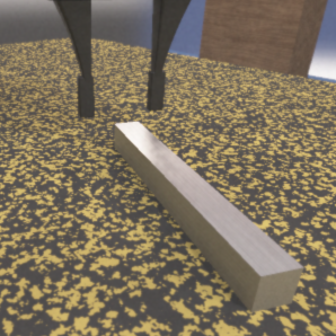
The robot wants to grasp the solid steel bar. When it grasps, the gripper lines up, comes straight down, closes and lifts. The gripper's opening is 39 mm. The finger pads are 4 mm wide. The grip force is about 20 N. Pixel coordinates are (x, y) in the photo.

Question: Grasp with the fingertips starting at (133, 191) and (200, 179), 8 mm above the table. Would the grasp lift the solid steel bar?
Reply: Yes.
